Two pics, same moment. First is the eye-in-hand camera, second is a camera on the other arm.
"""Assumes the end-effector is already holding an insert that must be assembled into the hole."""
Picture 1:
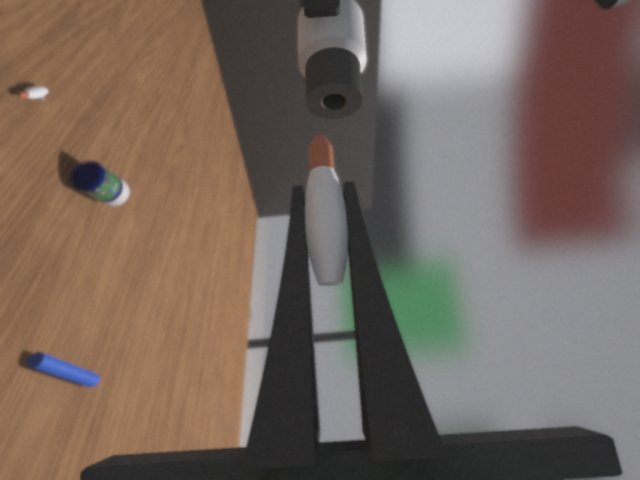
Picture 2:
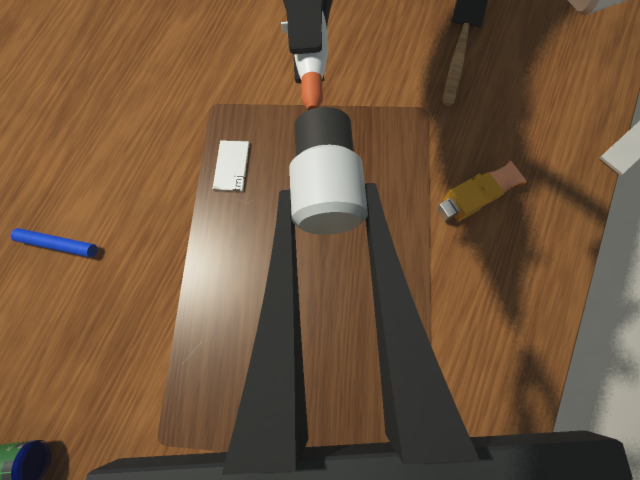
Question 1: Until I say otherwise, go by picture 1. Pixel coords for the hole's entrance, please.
(334, 102)
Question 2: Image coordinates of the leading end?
(319, 137)
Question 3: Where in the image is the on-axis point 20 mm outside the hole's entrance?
(337, 183)
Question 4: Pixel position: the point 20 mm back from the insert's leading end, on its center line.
(325, 220)
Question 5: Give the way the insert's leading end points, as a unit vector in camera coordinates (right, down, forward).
[-0.06, -0.95, 0.31]
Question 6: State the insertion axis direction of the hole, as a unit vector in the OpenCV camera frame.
[-0.03, -0.96, 0.28]
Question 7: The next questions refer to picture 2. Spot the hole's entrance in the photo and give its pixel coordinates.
(322, 125)
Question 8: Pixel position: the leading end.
(312, 108)
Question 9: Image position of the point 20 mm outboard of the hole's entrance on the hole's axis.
(317, 56)
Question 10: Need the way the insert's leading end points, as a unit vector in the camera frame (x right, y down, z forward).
[0.04, 0.96, -0.28]
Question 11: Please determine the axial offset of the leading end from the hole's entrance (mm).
7.6
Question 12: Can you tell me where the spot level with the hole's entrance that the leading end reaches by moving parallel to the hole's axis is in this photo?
(314, 135)
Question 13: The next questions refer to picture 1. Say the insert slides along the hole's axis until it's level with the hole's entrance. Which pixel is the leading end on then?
(318, 108)
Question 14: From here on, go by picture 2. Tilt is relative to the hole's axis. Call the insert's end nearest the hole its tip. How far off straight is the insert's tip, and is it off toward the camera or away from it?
2.1°, away from the camera
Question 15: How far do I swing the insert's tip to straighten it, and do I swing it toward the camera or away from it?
2.1°, toward the camera
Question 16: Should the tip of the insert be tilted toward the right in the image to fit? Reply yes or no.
yes
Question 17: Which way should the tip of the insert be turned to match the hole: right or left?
Right
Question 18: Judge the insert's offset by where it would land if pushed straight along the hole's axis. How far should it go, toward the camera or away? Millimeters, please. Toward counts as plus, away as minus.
+3.6 mm
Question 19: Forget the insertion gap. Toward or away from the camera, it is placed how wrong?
Too far away from the camera
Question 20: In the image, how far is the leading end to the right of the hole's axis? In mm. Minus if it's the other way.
-2.0
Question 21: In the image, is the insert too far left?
Yes
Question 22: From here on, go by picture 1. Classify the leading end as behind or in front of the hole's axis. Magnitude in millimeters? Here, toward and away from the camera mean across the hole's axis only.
2.1 mm behind
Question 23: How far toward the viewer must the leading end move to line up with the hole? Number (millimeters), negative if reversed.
2.1
